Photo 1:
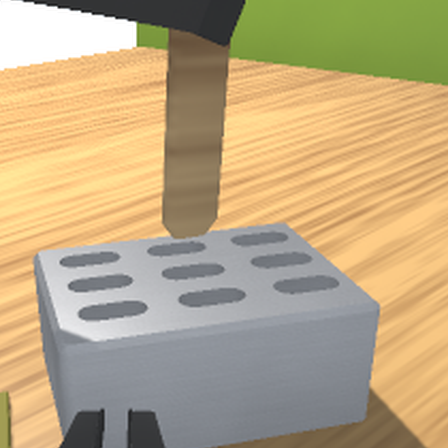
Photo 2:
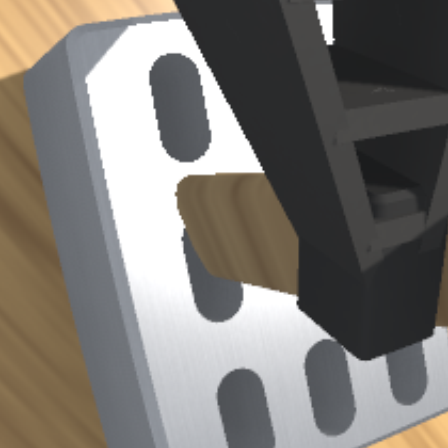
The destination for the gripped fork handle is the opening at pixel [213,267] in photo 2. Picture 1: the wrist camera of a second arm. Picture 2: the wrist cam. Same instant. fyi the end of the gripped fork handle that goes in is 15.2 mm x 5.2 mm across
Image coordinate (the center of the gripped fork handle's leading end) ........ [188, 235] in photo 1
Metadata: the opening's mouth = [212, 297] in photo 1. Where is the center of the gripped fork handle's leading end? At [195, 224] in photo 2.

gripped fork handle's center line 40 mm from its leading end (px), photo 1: [198, 67]
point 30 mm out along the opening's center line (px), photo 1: [213, 194]
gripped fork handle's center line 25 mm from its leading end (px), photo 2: [282, 234]
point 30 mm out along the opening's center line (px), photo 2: [299, 275]
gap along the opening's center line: 24 mm
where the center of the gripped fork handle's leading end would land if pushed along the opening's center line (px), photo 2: [139, 226]
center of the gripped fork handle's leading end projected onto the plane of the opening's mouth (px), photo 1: [189, 320]
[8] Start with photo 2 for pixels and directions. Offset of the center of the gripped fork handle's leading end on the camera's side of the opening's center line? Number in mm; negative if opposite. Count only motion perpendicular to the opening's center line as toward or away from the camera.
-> 14
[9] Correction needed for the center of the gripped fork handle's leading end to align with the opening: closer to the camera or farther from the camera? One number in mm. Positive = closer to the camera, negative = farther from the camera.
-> -14
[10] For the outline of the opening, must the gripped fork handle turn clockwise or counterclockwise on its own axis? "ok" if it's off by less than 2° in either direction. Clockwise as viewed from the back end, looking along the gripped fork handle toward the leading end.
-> clockwise
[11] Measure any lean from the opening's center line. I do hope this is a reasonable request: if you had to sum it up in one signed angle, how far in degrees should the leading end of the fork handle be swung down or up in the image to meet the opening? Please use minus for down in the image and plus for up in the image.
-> -3°
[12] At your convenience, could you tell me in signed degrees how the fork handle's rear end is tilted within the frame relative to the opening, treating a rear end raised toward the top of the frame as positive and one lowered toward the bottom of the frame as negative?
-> -3°
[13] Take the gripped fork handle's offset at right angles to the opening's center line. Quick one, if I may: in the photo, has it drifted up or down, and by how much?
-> Up, 7 mm
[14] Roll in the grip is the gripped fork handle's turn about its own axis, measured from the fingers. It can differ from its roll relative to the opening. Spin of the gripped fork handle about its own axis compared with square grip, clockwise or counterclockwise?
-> counterclockwise
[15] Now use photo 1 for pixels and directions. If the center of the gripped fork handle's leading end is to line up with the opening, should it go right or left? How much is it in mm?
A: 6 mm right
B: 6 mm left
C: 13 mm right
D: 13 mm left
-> A
